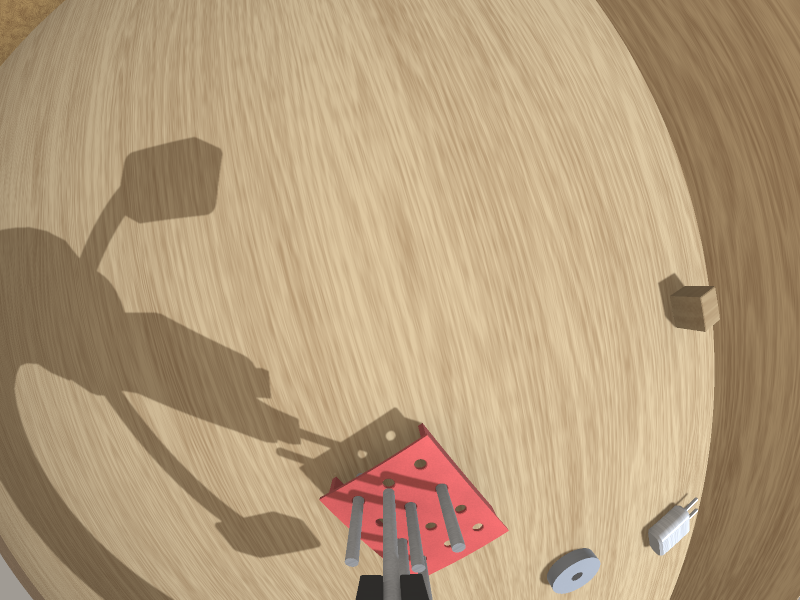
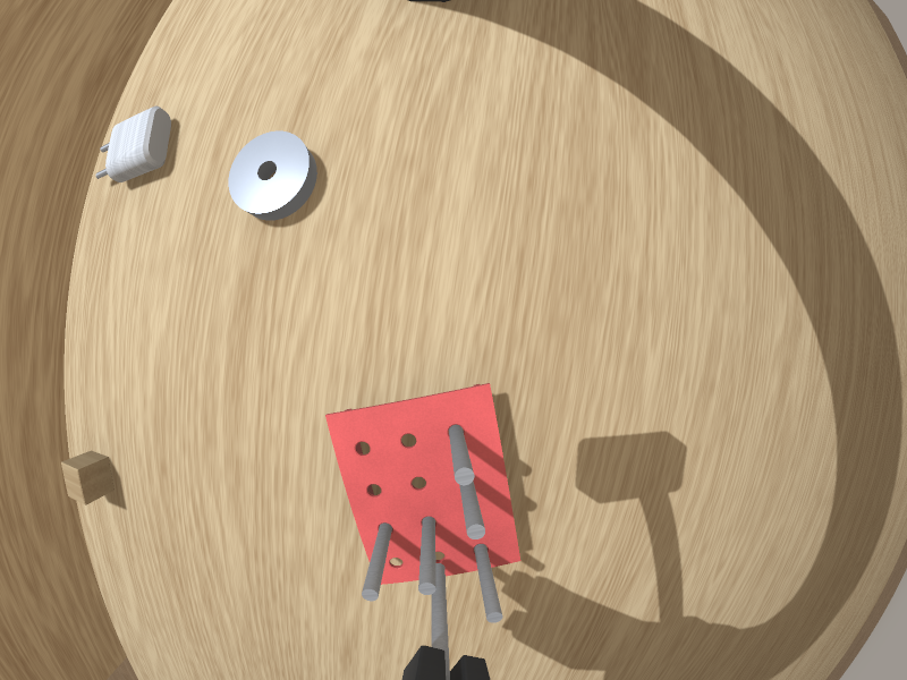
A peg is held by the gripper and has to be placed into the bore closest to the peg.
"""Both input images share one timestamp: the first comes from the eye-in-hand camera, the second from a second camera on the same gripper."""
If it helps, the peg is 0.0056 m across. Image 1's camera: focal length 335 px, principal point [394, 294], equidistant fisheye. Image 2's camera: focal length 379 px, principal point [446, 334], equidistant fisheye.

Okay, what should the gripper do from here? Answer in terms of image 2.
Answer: It's lined up and straight, so guide it straight in.
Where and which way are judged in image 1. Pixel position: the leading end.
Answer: [388, 492]
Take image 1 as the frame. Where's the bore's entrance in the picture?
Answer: [388, 484]
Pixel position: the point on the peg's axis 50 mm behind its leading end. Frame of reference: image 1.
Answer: [391, 566]
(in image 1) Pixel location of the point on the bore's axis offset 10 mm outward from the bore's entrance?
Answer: [388, 495]
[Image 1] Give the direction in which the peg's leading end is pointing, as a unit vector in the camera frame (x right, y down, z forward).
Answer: [-0.03, -0.03, 1.00]
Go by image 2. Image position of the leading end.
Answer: [438, 568]
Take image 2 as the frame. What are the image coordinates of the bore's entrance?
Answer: [438, 557]
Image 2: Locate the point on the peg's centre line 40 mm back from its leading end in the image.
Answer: [439, 632]
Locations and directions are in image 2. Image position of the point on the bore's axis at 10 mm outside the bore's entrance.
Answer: [438, 570]
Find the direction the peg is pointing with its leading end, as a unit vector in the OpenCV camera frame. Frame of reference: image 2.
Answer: [-0.03, -0.03, 1.00]
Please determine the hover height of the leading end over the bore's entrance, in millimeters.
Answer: 8.1 mm
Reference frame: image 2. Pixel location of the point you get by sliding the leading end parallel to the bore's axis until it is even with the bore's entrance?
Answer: [438, 557]
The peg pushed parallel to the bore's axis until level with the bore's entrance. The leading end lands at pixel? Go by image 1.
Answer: [388, 483]
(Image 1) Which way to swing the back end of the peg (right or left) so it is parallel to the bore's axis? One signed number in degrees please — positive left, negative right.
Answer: 0
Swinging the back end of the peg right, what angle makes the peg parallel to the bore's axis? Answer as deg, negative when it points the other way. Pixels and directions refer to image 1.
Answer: 0
